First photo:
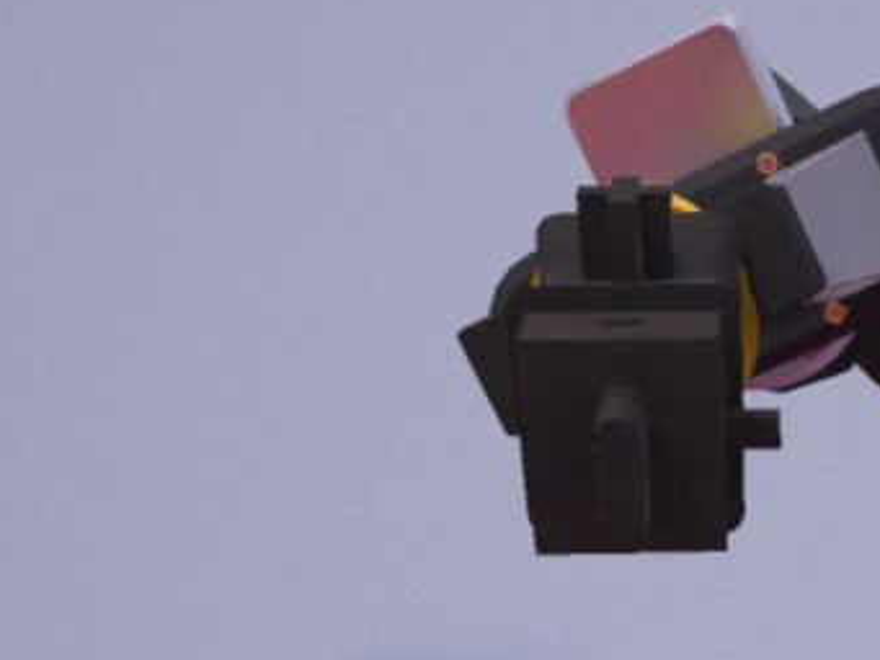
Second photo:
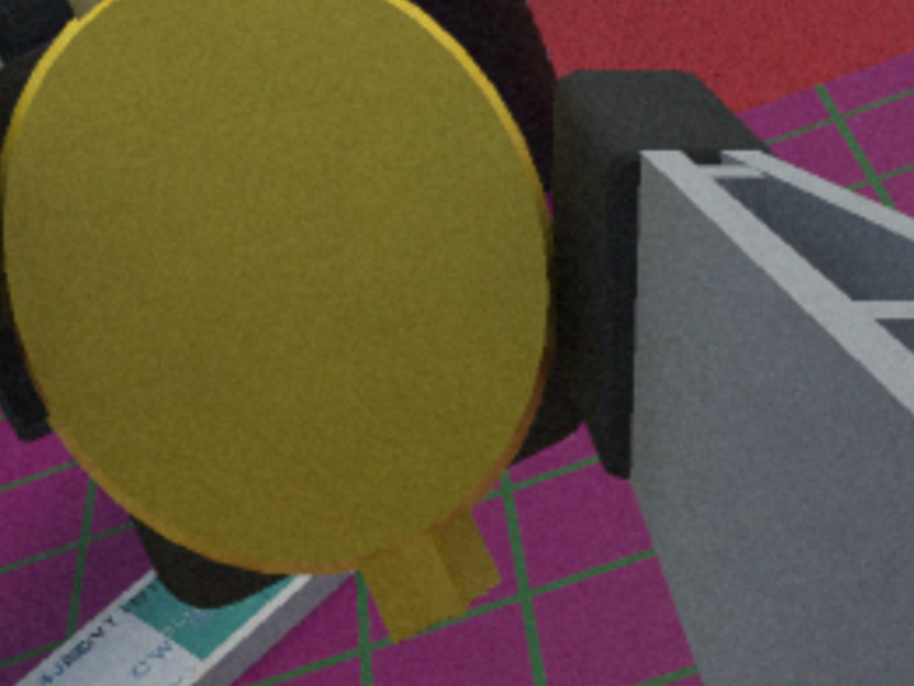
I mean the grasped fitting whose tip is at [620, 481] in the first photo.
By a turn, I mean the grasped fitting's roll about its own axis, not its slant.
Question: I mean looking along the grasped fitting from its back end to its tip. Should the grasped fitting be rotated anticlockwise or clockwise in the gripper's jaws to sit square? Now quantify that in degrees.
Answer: clockwise, 25 degrees
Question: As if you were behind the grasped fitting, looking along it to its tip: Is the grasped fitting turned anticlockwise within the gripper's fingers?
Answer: yes
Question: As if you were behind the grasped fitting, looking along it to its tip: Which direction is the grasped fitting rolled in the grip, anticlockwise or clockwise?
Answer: anticlockwise
